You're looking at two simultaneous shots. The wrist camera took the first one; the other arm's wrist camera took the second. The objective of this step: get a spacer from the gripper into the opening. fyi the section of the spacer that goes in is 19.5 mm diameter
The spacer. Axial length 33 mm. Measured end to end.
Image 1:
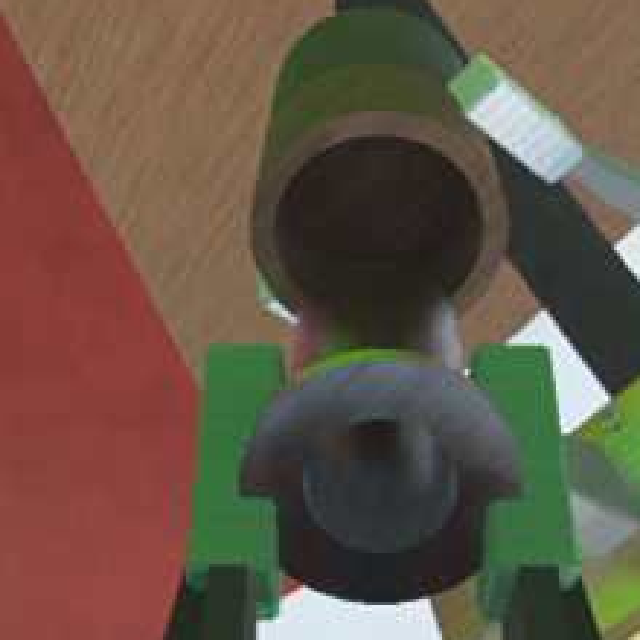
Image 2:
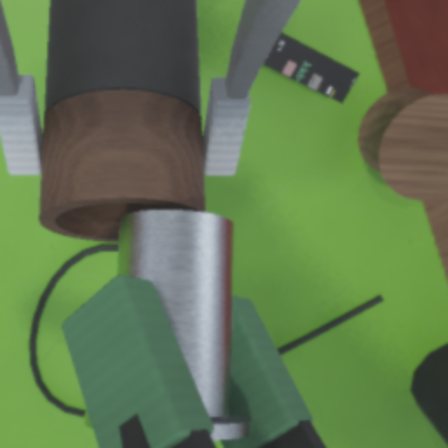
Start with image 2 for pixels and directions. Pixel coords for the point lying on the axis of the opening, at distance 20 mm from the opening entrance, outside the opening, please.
[122, 332]

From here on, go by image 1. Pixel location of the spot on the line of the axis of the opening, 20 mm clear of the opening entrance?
[383, 317]

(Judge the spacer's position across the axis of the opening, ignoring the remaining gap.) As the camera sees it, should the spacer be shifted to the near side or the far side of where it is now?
the near side

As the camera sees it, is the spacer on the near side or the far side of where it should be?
the far side

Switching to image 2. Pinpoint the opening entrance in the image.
[123, 222]

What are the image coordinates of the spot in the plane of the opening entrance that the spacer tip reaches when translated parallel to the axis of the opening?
[176, 209]

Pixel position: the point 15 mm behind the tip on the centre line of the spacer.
[173, 311]

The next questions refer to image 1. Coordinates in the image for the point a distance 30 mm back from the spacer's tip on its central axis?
[379, 469]

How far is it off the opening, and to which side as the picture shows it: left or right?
1.0 mm to the left

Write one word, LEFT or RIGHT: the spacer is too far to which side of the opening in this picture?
LEFT

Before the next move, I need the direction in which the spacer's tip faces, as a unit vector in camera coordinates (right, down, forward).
[0.01, -0.32, 0.95]

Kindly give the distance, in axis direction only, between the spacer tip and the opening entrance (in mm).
2.3 mm

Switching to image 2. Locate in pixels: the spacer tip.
[177, 222]

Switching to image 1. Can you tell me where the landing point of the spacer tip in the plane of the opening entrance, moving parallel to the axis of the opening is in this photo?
[374, 324]

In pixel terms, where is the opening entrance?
[378, 233]

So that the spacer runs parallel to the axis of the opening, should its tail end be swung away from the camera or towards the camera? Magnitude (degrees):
Away, 6 deg

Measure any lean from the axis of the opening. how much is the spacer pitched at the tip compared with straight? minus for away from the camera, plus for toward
-6°

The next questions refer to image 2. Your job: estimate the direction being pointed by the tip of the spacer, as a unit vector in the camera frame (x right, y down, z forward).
[0.05, -0.96, 0.26]

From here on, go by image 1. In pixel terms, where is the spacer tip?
[375, 334]

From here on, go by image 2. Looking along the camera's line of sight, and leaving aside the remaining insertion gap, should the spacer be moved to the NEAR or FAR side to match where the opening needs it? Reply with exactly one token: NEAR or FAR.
FAR

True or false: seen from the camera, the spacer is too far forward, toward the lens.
True
